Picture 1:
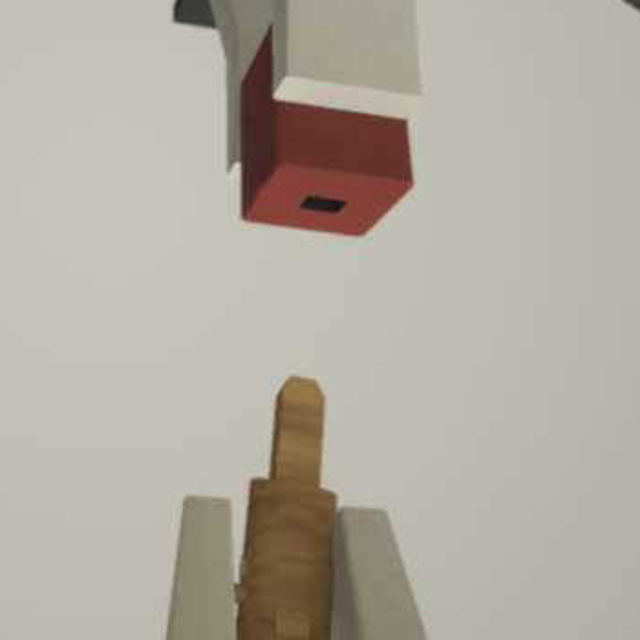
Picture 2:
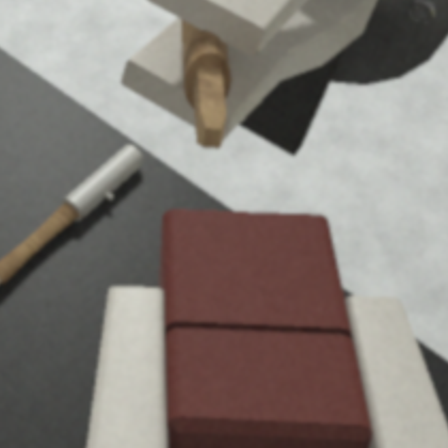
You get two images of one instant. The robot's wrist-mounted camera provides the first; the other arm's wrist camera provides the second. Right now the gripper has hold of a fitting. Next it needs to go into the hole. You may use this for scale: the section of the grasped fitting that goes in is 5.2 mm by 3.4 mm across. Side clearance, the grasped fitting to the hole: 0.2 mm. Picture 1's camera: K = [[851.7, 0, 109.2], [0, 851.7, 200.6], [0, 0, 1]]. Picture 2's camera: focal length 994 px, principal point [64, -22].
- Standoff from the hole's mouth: 24 mm
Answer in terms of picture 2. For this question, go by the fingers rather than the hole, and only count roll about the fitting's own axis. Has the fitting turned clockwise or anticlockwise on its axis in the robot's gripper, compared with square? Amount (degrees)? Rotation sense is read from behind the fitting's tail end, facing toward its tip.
9° clockwise
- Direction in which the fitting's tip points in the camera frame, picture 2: [-0.08, 0.46, -0.89]
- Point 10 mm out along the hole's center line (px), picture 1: [326, 273]
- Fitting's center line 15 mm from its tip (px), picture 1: [292, 507]
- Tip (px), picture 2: [212, 138]
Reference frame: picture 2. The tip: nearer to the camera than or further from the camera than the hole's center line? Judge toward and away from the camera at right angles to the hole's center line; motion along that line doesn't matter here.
Further
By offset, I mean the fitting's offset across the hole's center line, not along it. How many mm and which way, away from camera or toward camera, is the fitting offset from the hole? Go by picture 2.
3 mm away from the camera.
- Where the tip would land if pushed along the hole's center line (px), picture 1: [296, 205]
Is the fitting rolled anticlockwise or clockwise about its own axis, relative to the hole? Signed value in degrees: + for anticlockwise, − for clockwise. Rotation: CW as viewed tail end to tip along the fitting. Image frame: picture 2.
3
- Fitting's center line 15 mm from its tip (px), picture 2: [206, 74]
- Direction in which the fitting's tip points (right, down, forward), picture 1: [0.18, -0.86, 0.48]
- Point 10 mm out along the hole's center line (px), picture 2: [231, 201]
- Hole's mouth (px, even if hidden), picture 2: [238, 270]
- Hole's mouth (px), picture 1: [322, 204]
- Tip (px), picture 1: [301, 380]
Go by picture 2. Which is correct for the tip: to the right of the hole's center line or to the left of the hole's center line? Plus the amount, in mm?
2 mm left
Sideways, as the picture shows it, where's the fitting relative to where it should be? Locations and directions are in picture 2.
Too far left
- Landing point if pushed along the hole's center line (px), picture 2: [225, 290]
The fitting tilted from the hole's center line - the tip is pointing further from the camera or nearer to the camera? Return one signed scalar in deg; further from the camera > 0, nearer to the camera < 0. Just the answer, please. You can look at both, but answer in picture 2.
-6
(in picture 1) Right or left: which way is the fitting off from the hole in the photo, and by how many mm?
Left, 3 mm
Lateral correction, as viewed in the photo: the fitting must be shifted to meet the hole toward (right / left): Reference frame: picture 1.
Right
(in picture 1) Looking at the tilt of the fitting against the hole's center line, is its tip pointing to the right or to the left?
Right
